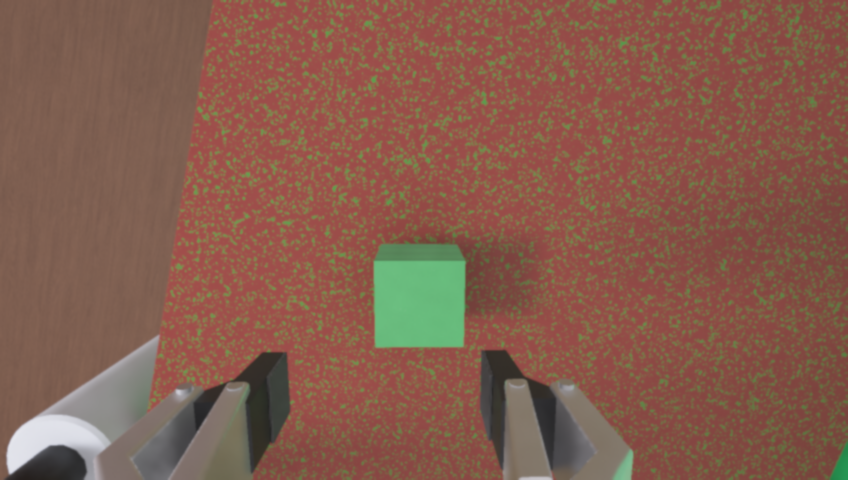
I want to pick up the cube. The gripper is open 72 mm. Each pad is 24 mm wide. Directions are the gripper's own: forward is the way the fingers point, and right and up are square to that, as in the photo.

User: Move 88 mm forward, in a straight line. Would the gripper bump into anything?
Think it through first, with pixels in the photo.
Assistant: Path of the gripper's tip: [385, 380] to [396, 305]
Height above the table: 188 mm to 100 mm
Nothing is in the way.
Answer: No.

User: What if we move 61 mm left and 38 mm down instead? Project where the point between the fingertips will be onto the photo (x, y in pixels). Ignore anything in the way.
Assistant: [230, 472]

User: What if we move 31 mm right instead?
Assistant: [467, 379]

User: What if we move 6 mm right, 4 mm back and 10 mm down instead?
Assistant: [401, 410]

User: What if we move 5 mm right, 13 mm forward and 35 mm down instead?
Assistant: [401, 443]

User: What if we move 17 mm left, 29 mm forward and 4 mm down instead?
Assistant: [352, 357]

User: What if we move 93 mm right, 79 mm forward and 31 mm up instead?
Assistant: [564, 254]

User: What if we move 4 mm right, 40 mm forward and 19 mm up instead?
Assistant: [399, 299]
